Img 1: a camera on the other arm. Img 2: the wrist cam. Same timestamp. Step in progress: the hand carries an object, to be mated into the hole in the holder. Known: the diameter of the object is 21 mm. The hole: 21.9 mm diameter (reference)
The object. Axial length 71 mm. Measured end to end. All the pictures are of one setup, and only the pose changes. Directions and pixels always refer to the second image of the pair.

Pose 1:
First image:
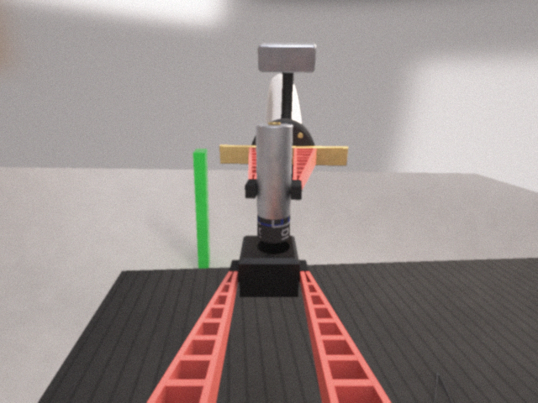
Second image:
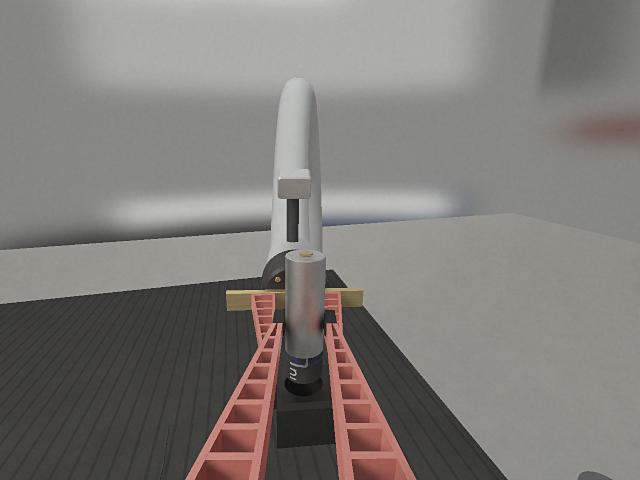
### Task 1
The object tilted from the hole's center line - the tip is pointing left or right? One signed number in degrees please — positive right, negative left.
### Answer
0
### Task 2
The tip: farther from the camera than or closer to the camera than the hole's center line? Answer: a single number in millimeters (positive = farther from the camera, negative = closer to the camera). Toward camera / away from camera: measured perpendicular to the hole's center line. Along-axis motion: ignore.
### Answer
0.0
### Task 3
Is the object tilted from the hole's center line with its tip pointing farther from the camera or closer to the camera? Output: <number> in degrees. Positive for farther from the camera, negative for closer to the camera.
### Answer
0
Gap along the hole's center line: 7.2 mm

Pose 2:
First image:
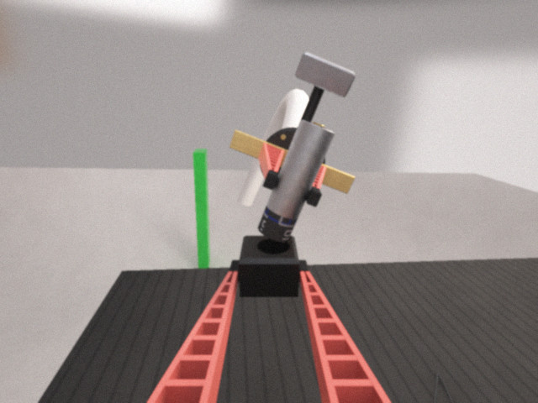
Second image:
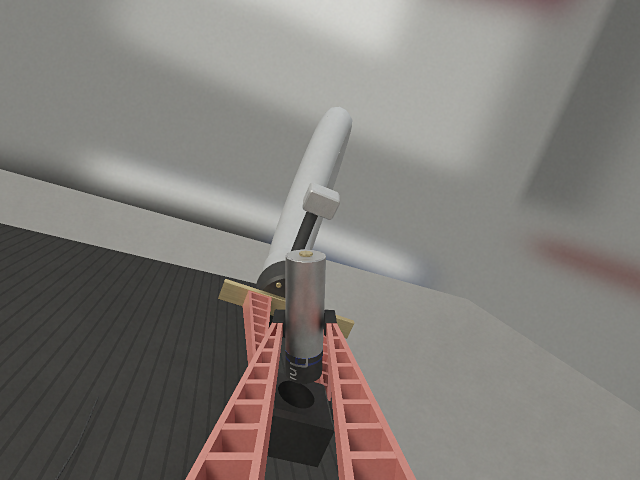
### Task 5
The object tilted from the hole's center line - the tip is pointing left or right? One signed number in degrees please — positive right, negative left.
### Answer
+19
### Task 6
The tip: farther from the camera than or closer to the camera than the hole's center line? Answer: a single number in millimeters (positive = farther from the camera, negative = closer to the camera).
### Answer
+4.6
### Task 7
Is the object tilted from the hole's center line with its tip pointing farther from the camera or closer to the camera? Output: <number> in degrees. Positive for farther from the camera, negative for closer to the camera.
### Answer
+9
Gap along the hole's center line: 11.3 mm

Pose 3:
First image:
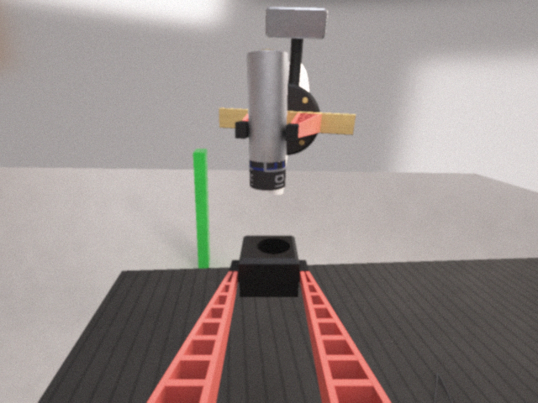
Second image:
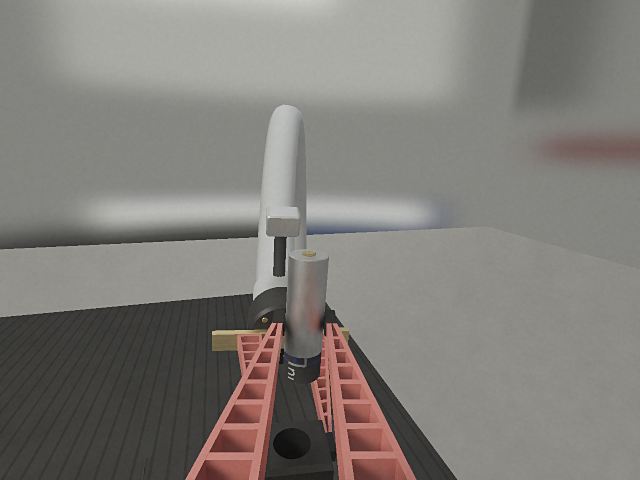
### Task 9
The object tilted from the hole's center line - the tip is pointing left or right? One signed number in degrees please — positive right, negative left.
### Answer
0
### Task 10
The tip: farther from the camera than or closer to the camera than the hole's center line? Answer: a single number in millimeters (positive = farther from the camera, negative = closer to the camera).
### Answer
+5.9
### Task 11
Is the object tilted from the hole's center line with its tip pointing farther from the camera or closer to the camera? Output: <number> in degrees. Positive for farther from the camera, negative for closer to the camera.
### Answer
0
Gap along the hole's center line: 42.8 mm

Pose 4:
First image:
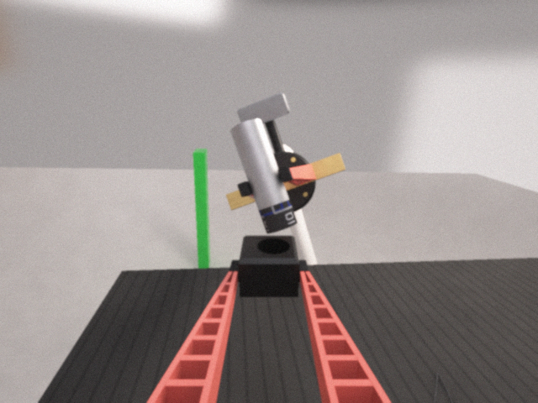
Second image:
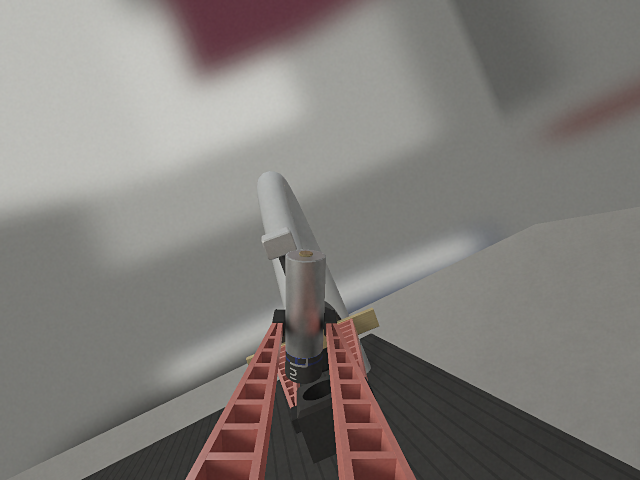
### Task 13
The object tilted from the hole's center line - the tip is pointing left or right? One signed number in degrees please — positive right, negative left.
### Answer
-18
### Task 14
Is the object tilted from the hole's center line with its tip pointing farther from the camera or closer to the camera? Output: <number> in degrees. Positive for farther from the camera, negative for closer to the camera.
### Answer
+20
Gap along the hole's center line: 12.7 mm
